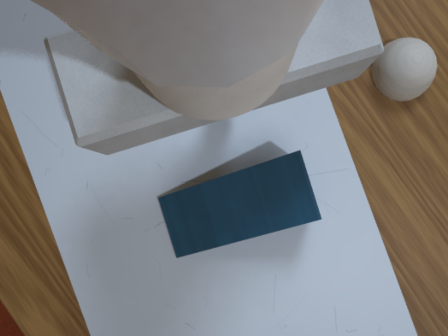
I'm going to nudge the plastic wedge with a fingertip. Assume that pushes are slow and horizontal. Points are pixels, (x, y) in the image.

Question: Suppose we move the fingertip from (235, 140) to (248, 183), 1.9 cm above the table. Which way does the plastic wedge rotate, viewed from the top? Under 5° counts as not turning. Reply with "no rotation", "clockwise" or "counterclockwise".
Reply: no rotation
